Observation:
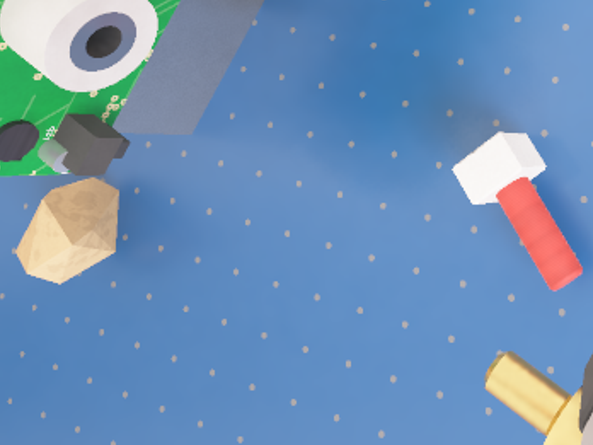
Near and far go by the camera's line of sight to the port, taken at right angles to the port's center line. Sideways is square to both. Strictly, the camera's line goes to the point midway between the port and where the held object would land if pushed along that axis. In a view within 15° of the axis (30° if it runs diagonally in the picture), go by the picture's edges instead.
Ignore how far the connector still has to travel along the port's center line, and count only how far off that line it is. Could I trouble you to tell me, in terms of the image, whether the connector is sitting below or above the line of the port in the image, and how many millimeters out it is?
Below, 3.1 mm
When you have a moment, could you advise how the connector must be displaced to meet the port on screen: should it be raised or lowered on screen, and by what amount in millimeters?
Raised, 3.1 mm
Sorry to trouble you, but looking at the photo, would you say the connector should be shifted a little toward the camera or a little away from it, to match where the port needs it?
away
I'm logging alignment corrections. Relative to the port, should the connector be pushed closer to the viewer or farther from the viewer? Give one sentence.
It should be pushed farther from the viewer.
